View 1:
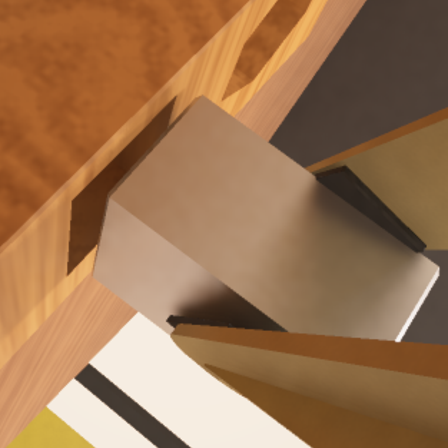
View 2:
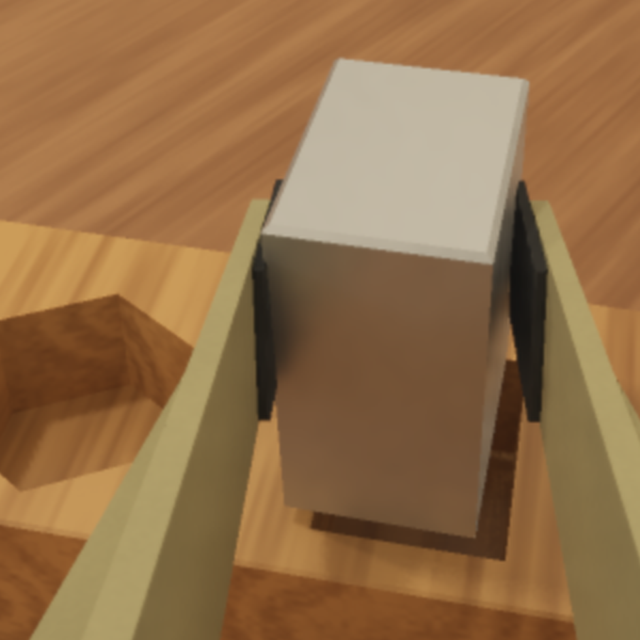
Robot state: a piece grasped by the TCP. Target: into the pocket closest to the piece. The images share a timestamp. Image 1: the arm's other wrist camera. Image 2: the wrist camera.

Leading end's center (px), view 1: [139, 190]
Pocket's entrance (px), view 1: [116, 194]
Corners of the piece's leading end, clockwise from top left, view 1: [195, 97], [162, 189], [92, 270], [108, 193]
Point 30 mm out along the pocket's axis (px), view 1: [233, 287]
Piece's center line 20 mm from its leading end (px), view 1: [218, 249]
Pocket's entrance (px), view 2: [426, 439]
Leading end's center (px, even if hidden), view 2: [403, 423]
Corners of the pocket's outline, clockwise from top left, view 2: [359, 337], [527, 362], [505, 561], [309, 529]
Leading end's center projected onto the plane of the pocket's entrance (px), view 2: [403, 435]
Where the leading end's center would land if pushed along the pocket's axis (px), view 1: [128, 182]
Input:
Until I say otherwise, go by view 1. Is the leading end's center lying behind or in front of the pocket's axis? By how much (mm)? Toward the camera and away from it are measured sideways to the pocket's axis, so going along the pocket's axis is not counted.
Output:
1.6 mm behind
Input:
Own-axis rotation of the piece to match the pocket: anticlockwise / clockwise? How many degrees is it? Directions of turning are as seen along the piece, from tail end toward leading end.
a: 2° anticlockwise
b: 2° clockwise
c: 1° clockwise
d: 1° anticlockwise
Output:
a
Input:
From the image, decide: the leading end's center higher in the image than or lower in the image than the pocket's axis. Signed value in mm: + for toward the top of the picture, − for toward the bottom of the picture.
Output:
3.4
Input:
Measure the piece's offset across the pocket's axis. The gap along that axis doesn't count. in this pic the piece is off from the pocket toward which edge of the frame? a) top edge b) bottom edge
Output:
a
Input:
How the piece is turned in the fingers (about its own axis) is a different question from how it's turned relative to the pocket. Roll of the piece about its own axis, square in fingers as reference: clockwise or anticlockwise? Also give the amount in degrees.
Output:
11° clockwise
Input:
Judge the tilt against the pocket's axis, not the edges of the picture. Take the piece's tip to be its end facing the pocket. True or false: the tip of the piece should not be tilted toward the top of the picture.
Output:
False
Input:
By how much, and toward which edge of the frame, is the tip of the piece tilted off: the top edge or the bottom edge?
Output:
2° toward the bottom edge
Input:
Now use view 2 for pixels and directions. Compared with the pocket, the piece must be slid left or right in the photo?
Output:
Right
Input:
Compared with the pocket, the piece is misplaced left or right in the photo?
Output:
Left
